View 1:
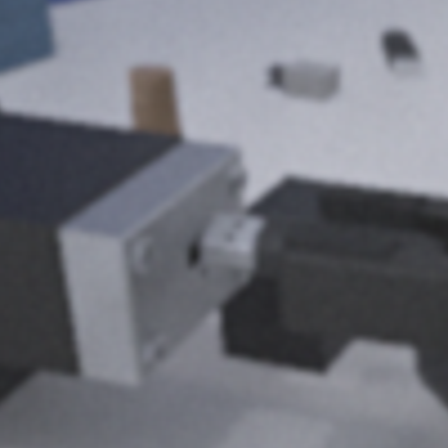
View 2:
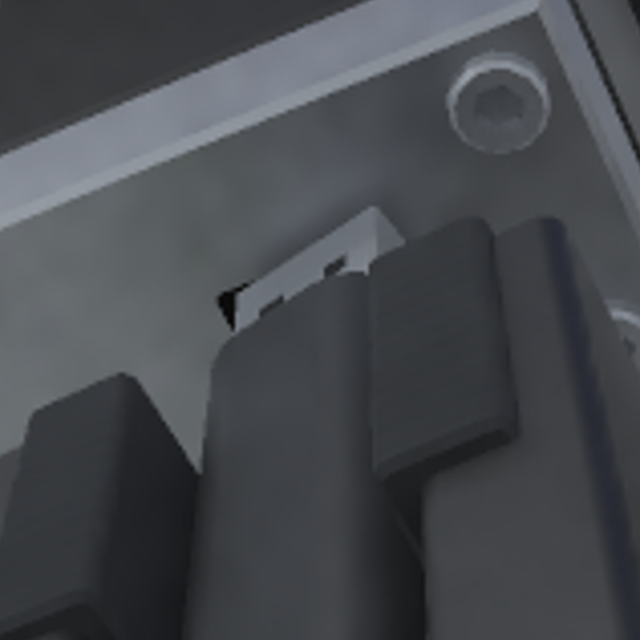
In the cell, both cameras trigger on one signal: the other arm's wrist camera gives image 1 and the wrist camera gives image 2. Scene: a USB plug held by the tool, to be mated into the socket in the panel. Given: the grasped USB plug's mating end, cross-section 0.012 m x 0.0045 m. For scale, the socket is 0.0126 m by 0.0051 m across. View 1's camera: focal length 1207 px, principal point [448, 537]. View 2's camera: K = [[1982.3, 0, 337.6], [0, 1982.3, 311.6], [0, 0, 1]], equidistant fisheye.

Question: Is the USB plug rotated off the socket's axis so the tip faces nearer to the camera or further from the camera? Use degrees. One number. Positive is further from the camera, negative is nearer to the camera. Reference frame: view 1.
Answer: -3
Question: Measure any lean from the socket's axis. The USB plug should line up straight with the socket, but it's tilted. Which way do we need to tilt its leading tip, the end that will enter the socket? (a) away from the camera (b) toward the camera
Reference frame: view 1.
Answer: a
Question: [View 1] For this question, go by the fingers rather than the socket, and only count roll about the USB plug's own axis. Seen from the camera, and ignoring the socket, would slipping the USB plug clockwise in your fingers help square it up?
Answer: Yes
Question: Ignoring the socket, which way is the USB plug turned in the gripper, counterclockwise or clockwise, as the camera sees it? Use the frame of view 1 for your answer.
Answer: It's turned counterclockwise in the gripper.
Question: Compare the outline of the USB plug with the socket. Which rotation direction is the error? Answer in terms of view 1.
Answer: Counterclockwise
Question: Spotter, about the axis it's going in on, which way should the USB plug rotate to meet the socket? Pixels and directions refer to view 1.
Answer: Clockwise
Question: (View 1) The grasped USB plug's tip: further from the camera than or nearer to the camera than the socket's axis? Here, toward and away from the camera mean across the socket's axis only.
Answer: Further
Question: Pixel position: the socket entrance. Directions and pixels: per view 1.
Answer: [201, 247]
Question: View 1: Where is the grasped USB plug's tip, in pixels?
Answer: [210, 236]
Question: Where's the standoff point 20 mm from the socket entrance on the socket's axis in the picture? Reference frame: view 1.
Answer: [288, 261]
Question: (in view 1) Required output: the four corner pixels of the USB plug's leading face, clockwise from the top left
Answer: [218, 212], [221, 230], [201, 261], [198, 243]
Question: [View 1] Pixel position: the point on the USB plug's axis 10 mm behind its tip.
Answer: [254, 243]
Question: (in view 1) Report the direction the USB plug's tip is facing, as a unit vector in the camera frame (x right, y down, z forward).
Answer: [-0.97, -0.17, 0.15]
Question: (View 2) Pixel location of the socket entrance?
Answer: [308, 295]
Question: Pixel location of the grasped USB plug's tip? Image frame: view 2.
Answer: [323, 271]
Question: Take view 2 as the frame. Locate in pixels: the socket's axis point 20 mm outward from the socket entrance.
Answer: [284, 452]
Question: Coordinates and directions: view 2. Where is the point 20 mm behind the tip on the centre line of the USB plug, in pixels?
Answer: [321, 425]
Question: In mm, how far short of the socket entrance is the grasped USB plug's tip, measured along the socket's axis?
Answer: 1.2 mm
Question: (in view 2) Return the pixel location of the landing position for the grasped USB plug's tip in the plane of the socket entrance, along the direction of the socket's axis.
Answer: [325, 263]
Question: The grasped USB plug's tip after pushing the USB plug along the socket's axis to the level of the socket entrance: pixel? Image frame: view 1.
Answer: [204, 235]
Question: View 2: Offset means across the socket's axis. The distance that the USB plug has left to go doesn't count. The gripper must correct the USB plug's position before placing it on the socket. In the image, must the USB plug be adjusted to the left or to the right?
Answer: To the left
